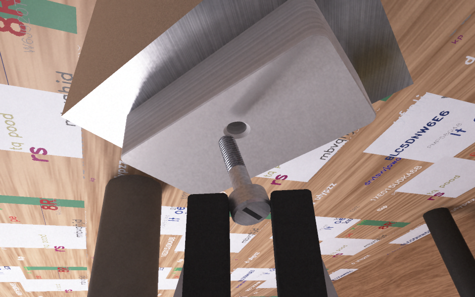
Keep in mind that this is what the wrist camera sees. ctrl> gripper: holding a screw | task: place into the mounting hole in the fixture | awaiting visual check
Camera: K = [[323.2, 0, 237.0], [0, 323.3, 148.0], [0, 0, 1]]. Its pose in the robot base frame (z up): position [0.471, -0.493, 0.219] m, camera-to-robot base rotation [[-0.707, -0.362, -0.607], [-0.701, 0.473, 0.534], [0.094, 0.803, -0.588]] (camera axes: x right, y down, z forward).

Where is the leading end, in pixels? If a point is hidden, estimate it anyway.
(226,141)
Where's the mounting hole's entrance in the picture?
(237,130)
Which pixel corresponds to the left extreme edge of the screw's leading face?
(218,143)
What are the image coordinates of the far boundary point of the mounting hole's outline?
(237,136)
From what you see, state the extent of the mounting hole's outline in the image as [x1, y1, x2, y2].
[226, 123, 247, 136]
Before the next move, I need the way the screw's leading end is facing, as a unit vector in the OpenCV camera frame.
[-0.25, -0.65, 0.72]
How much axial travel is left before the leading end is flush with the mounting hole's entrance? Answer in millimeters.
6.6 mm
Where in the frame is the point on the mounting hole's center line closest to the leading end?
(238,145)
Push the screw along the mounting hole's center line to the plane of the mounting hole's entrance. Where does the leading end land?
(225,126)
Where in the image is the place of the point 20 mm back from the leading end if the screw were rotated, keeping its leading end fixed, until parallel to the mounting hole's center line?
(231,193)
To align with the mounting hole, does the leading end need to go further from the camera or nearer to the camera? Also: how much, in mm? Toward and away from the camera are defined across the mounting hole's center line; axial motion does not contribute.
3.0 mm further
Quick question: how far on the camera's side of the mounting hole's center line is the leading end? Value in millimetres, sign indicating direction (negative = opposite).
+3.0
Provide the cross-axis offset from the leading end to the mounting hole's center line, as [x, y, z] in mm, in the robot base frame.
[-4.9, -0.9, 0.0]
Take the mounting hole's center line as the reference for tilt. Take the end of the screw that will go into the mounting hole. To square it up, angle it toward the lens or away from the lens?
Toward the lens
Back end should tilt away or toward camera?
away
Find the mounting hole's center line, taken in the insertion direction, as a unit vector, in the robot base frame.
[0.00, 0.00, -1.00]
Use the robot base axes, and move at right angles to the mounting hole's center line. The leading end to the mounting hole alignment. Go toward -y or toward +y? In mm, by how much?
0.9 mm -y
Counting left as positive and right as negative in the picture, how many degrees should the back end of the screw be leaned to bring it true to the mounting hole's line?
10°
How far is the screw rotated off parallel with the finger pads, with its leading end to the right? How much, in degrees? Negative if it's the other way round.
-14
